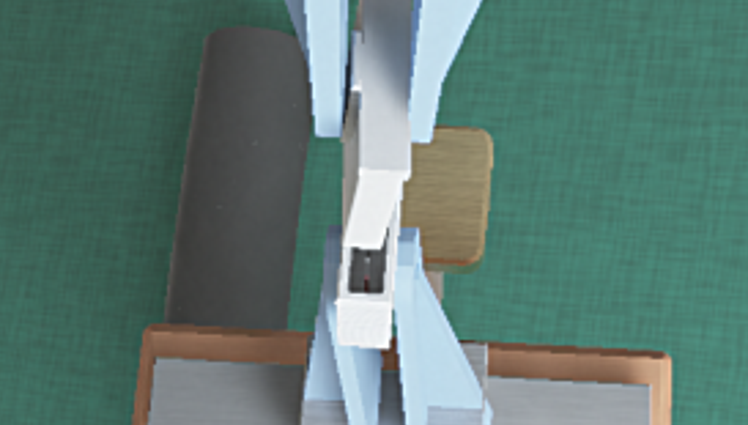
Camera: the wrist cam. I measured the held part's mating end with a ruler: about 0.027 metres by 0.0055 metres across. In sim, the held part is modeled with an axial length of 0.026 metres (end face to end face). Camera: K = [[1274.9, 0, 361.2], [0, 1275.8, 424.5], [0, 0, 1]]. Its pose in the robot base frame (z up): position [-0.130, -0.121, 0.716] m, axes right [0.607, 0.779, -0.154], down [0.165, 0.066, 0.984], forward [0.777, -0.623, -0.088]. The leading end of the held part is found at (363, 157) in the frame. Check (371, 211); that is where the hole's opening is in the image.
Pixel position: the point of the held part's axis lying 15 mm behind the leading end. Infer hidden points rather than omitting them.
(375, 106)

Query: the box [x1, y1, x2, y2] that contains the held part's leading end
[341, 69, 383, 249]

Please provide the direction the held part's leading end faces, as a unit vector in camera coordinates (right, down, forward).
[-0.11, 0.24, 0.97]

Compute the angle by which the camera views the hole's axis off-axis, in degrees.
22.9

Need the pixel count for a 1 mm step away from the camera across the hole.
5.9

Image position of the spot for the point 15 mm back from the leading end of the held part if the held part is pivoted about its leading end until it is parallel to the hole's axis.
(363, 107)

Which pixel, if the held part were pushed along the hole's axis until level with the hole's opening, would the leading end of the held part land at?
(362, 219)

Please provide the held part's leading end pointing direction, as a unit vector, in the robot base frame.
[0.72, -0.67, 0.17]

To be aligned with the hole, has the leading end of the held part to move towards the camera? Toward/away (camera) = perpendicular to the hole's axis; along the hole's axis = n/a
No

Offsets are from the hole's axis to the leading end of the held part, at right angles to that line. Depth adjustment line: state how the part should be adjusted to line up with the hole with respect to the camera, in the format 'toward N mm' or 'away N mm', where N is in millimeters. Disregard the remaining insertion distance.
away 1 mm

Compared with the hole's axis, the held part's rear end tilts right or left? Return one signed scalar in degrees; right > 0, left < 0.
5.9

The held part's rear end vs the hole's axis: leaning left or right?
Right

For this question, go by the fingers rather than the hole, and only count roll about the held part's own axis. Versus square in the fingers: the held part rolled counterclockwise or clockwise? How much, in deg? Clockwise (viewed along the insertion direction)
1.9° counterclockwise

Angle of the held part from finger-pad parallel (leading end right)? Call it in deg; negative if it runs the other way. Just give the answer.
-5.2

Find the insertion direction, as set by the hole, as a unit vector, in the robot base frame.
[0.79, -0.59, 0.14]

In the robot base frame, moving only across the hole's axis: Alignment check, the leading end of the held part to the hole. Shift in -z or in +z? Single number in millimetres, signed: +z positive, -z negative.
-1

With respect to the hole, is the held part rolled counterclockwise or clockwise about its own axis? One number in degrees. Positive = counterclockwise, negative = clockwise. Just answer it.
3.3

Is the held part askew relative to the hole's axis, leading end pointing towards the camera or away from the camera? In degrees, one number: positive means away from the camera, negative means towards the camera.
-0.6

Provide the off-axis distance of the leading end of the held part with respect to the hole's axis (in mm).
2
